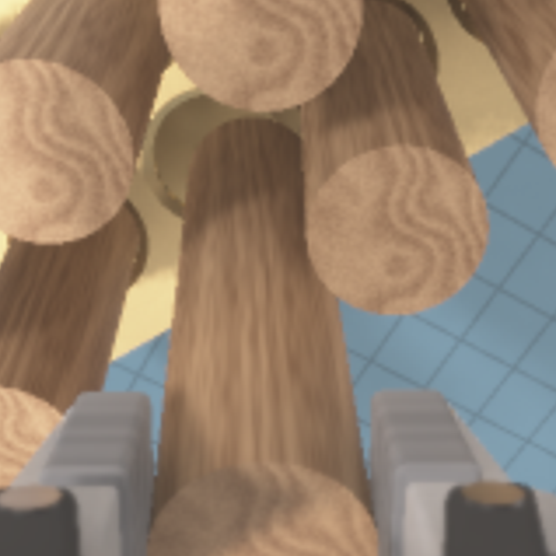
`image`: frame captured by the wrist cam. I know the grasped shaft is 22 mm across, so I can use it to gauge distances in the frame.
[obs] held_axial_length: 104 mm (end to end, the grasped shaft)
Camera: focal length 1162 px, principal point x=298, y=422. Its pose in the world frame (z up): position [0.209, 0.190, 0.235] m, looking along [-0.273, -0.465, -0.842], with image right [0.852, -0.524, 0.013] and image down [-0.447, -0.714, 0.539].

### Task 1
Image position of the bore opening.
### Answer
x=214, y=159

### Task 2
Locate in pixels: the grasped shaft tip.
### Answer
x=252, y=180

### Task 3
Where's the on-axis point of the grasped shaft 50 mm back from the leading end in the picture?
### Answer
x=256, y=309

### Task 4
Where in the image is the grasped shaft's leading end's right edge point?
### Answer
x=316, y=187

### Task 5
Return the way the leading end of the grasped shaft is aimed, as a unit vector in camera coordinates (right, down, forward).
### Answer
[-0.04, -0.52, 0.85]

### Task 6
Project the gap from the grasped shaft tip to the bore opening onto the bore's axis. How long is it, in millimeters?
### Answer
11 mm

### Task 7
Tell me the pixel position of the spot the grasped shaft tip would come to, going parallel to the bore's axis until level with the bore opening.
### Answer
x=254, y=157

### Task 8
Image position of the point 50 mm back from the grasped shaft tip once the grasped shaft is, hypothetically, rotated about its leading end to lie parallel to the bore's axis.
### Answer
x=245, y=315

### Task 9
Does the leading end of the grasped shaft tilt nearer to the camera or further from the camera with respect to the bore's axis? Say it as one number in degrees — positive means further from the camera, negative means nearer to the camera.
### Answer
1

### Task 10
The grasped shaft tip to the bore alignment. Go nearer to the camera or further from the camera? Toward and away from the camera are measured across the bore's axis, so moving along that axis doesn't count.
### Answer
further

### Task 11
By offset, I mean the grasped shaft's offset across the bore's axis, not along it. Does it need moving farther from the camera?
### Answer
Yes.

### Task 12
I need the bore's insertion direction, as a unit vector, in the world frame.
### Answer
[0.00, 0.00, -1.00]

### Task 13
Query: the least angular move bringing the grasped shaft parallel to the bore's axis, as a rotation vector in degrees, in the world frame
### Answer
[0, -2, 0]

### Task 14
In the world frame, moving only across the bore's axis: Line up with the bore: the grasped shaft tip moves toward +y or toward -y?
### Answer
+y

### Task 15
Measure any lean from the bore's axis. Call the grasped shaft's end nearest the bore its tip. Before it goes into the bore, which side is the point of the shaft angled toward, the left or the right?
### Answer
It's angled toward the left.

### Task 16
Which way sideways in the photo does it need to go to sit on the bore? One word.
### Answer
left

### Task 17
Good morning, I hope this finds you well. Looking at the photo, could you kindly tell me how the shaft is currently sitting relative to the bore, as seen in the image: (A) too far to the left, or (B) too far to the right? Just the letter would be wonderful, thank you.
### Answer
B
